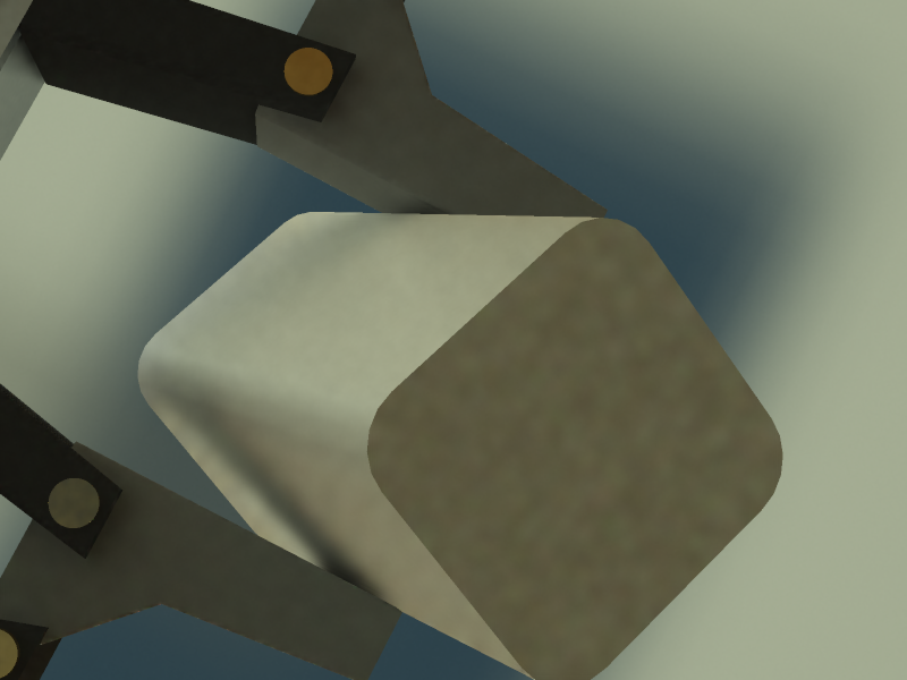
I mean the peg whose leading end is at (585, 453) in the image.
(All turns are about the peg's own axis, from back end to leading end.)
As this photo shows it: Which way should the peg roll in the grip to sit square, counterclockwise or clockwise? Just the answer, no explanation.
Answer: Counterclockwise
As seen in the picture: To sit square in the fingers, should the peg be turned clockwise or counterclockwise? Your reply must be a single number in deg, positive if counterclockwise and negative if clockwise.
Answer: 21
